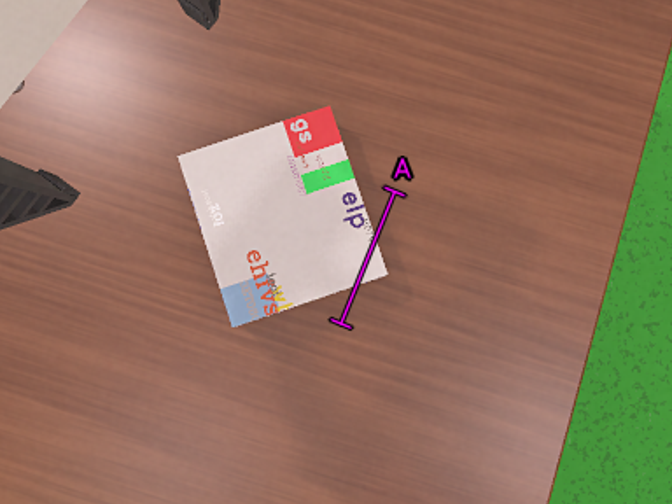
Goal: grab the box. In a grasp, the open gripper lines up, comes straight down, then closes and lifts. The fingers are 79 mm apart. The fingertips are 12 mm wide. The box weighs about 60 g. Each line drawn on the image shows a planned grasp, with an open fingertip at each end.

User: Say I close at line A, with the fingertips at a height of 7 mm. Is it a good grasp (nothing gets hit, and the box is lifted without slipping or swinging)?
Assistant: No.
